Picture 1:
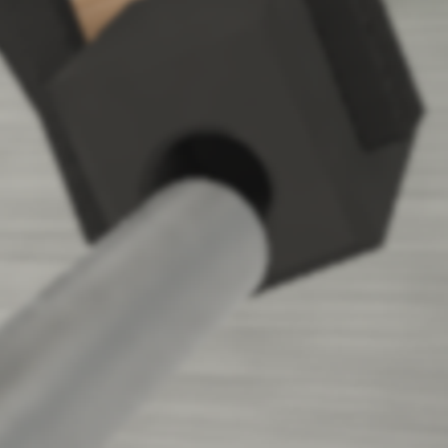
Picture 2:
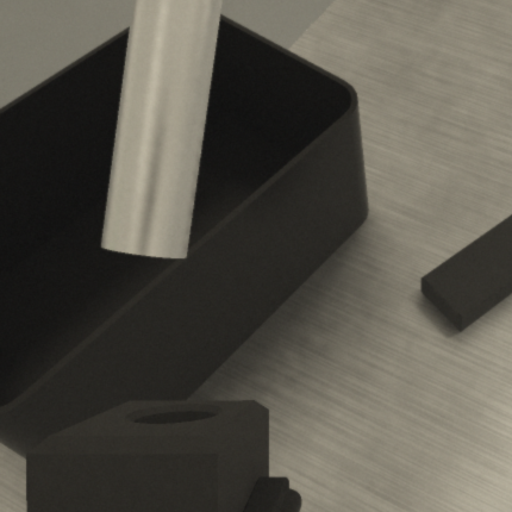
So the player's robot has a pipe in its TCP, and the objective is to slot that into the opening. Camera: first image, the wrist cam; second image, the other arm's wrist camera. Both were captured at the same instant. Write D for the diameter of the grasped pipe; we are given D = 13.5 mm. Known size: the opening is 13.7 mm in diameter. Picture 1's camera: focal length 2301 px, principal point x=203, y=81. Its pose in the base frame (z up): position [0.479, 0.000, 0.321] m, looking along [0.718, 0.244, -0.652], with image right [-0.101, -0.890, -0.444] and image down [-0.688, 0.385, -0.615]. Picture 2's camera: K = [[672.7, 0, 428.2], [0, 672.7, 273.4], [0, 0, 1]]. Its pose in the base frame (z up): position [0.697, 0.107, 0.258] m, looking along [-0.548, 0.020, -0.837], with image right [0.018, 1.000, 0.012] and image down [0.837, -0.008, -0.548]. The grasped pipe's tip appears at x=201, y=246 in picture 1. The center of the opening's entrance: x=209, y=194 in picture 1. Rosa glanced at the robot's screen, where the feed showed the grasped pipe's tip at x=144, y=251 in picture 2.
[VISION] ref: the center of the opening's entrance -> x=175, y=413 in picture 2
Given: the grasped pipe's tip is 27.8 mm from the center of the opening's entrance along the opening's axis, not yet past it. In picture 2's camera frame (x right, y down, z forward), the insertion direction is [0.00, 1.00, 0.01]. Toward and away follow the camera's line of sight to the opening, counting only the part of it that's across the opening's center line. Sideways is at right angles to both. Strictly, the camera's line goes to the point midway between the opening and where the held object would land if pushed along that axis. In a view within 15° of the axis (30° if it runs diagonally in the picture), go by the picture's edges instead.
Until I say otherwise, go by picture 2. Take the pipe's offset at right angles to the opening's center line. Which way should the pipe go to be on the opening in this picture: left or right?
right
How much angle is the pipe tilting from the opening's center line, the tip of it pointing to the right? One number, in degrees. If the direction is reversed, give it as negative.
-7.6
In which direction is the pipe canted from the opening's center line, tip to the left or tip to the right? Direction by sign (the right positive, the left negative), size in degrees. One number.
-7.6
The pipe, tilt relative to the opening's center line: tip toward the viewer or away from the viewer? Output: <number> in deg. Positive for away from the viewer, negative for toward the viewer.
6.4
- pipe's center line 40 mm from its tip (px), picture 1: x=40, y=395
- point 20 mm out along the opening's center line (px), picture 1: x=177, y=249
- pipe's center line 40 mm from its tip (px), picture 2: x=176, y=14
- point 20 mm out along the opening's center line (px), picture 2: x=174, y=296
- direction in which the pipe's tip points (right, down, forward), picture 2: [-0.16, 0.99, 0.06]
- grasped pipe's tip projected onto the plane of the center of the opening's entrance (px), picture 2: x=146, y=414
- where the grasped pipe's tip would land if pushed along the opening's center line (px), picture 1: x=243, y=170
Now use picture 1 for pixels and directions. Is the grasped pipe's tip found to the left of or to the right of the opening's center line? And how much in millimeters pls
right, 2 mm
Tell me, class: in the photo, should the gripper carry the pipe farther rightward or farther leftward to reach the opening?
It should carry it farther leftward.
